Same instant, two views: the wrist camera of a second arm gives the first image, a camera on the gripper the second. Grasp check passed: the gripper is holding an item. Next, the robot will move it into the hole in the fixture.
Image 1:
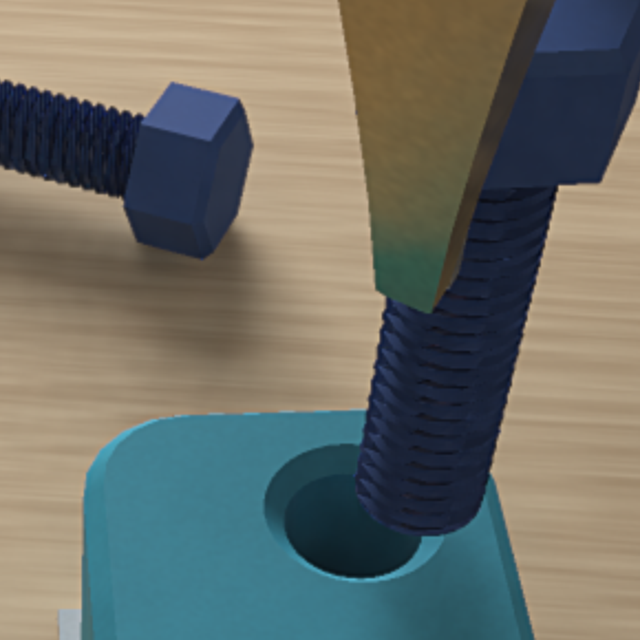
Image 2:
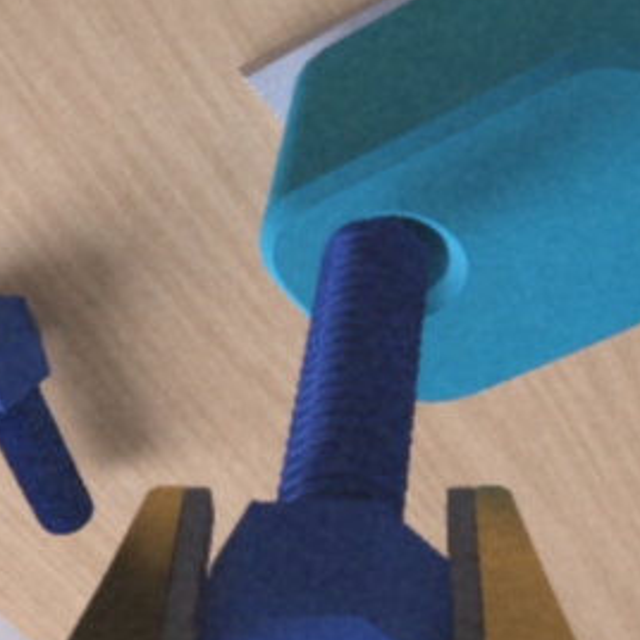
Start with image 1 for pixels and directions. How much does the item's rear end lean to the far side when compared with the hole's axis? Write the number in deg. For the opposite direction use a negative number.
0.9
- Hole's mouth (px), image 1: (355, 510)
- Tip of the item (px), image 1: (418, 491)
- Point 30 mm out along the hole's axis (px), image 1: (397, 263)
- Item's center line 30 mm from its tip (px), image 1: (471, 232)
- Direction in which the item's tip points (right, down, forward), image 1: [-0.04, 0.66, 0.75]
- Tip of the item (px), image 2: (376, 257)
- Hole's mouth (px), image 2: (394, 268)
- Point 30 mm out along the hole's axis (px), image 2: (374, 466)
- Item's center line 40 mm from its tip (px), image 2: (334, 547)
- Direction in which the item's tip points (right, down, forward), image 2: [0.11, -0.50, 0.86]
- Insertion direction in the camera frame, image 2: [0.09, -0.50, 0.86]
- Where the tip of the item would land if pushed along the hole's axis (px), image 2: (378, 235)
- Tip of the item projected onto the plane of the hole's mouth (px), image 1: (412, 519)
